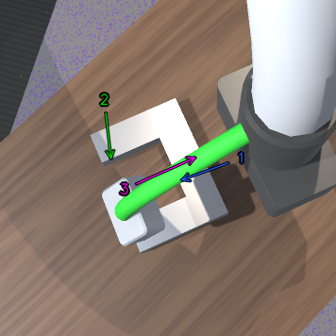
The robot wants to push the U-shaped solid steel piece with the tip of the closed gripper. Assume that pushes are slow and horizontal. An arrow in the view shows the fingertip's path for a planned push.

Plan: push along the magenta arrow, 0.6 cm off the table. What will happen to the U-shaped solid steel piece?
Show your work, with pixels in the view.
The push goes from [136, 183] to [194, 157].
In the view, it goes mostly right.
The center of mass is at [166, 171].
The push's line passes through the center of mass.
Pushing right, through the center of mass, slides it with almost no turn.
Answer: It slides along with almost no turn.
